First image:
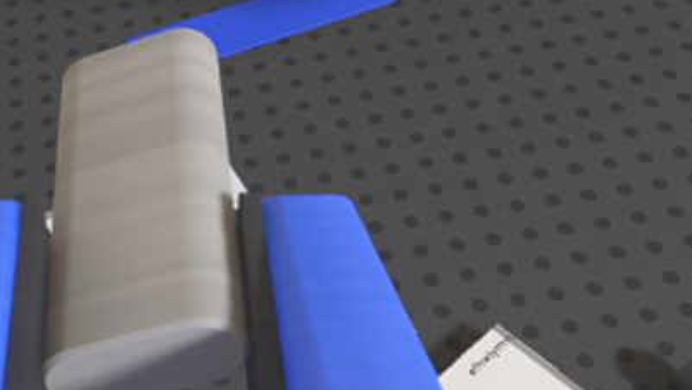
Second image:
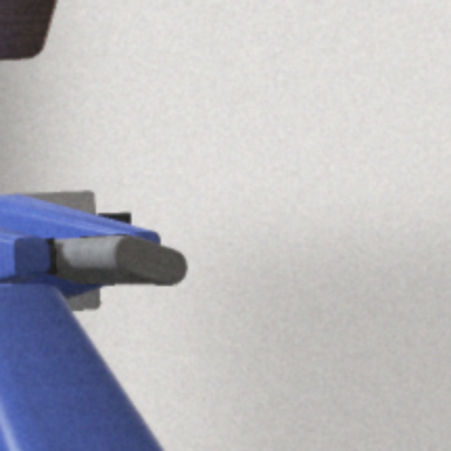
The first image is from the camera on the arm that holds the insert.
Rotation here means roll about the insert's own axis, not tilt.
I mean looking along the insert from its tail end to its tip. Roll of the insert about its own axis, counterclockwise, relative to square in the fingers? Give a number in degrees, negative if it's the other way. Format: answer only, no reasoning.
20
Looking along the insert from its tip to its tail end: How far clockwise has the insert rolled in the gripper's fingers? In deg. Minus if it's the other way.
20
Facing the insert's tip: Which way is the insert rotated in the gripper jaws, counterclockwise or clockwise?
clockwise
